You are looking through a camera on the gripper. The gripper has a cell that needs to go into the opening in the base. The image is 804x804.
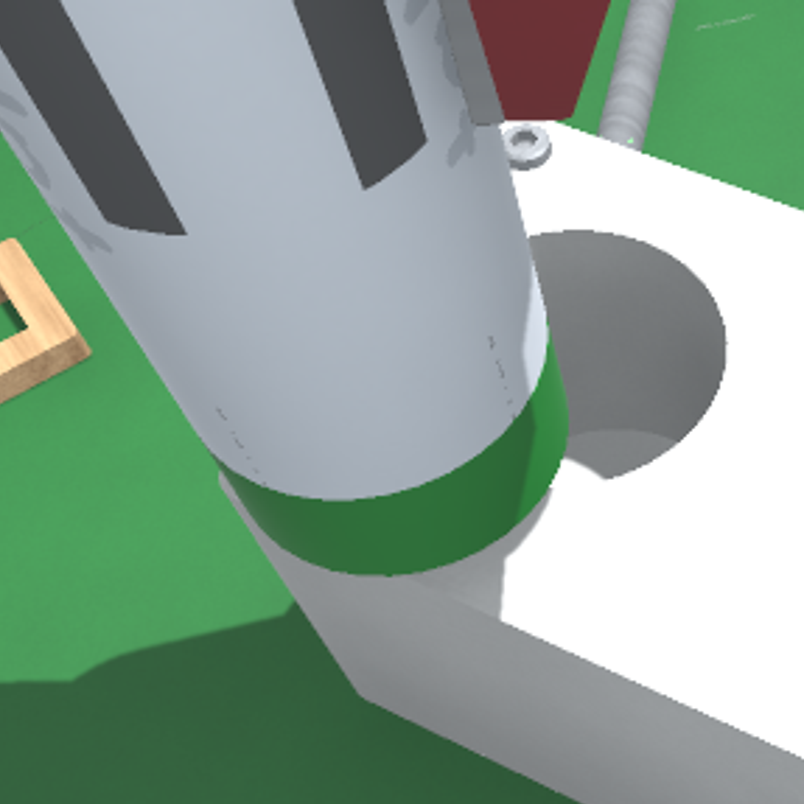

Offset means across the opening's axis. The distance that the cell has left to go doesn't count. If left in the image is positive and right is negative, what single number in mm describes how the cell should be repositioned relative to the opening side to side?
-18.1 mm
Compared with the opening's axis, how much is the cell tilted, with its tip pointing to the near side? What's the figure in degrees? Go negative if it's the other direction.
0
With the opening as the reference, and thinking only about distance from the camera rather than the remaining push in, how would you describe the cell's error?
Closer to the camera than the target
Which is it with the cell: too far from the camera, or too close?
Too close to the camera, 8.1 mm.
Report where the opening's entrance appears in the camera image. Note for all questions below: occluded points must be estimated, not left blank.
(564, 352)
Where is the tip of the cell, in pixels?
(402, 435)
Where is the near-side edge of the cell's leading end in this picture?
(441, 569)
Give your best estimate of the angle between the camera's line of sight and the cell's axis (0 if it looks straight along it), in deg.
40
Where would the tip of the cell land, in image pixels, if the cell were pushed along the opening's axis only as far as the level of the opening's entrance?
(414, 461)
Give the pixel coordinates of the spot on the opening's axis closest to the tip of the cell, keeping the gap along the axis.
(558, 324)
